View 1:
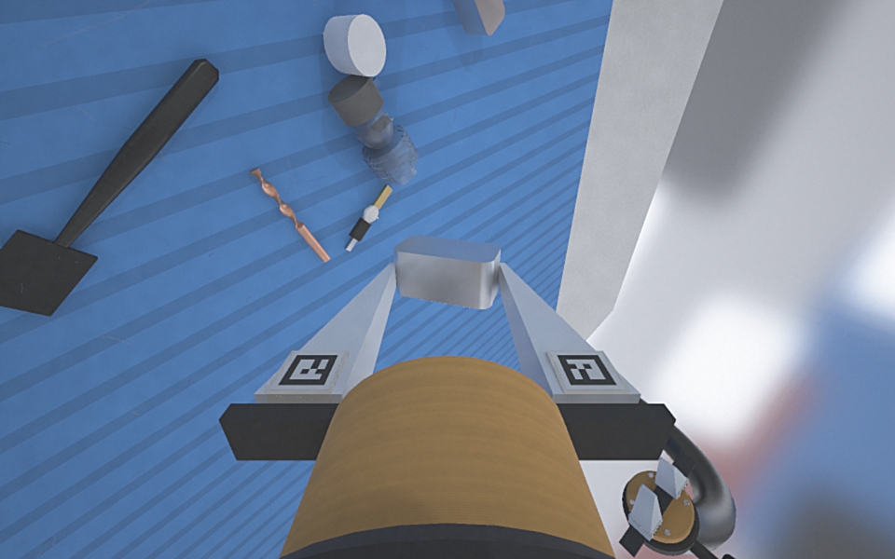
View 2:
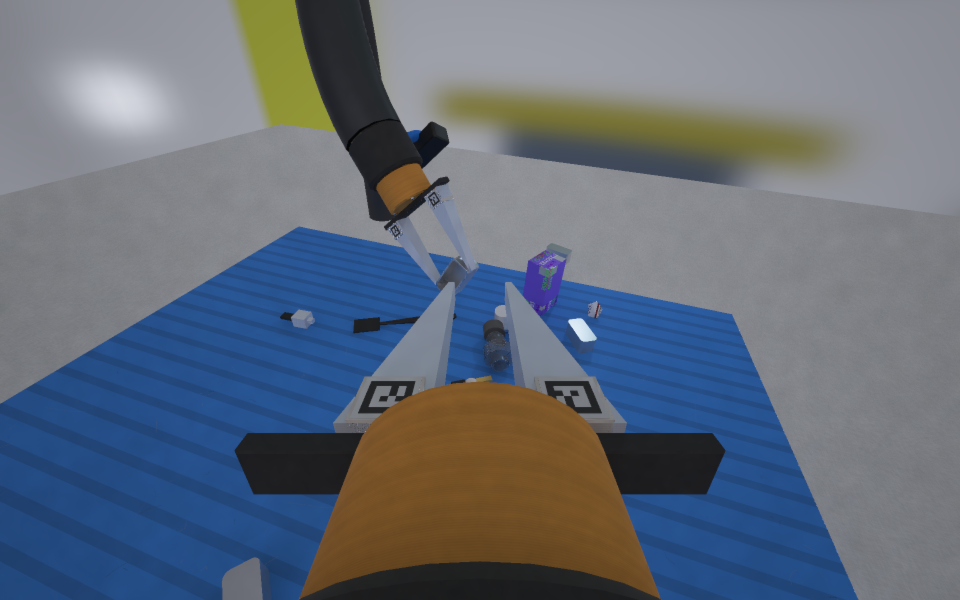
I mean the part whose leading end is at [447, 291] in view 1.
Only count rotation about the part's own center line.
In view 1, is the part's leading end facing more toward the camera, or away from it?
away

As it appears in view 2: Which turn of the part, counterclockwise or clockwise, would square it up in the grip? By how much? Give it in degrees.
clockwise, 18.8 degrees
